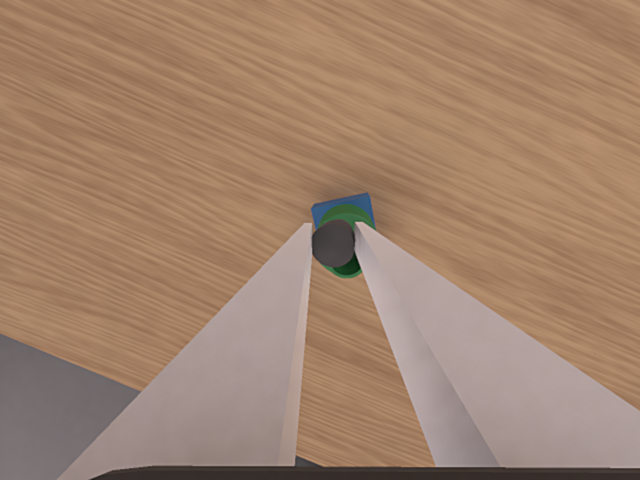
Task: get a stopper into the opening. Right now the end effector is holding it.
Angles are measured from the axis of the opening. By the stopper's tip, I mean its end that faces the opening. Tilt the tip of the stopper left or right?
Left
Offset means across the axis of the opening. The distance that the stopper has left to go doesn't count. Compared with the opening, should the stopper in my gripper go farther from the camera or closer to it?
It should go farther from the camera.
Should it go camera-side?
No.
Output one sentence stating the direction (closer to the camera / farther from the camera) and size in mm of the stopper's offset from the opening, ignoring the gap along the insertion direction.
The stopper is 25.4 mm closer to the camera.
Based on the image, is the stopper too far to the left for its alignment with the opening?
Yes
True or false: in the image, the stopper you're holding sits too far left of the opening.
True
